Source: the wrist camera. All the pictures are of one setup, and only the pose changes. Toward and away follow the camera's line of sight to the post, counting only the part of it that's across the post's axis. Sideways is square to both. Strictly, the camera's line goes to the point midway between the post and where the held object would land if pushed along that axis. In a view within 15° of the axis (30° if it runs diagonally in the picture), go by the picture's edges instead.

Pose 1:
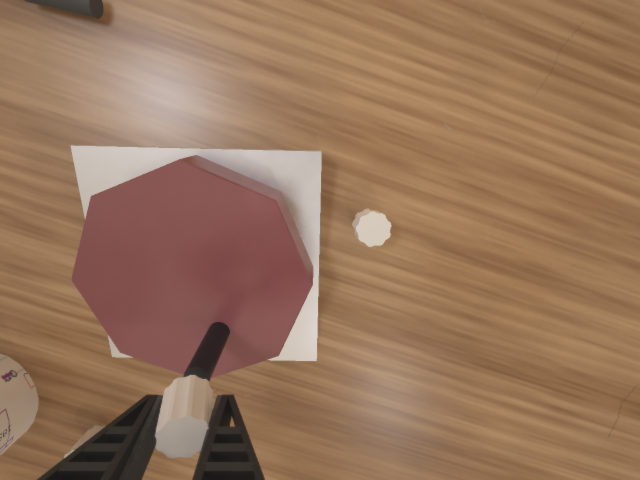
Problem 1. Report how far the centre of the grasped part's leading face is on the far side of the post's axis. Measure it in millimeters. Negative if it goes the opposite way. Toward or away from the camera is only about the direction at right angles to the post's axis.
0
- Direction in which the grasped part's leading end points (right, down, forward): [-0.26, -0.31, 0.91]
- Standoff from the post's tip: 7 mm

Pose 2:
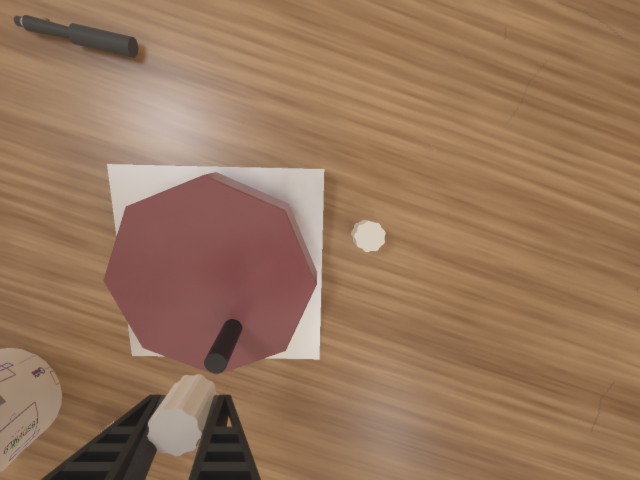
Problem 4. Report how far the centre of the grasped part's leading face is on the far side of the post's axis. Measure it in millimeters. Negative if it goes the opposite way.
-4
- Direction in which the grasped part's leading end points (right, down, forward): [0.00, -0.17, 0.98]
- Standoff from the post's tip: 22 mm

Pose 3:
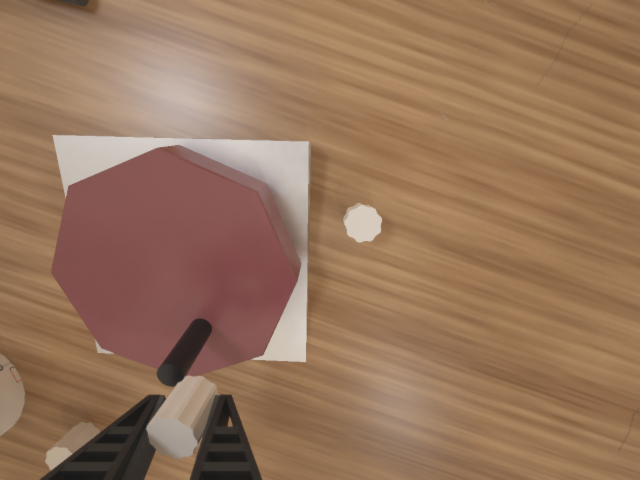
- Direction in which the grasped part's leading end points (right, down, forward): [0.11, -0.31, 0.94]
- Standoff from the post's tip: 3 mm

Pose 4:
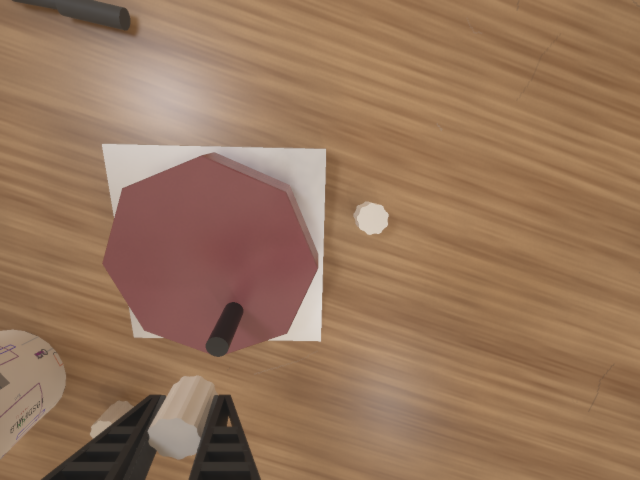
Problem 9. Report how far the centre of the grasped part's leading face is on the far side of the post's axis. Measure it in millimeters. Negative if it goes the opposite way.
0
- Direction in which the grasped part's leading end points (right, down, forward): [0.00, -0.31, 0.95]
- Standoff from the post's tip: 24 mm

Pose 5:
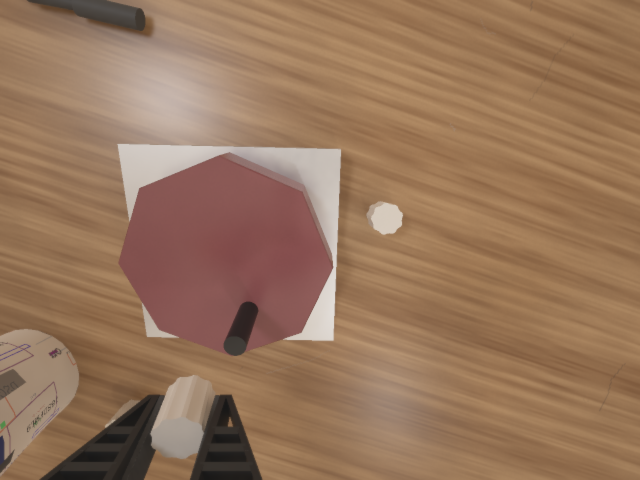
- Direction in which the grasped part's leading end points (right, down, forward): [-0.13, -0.31, 0.94]
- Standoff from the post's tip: 24 mm
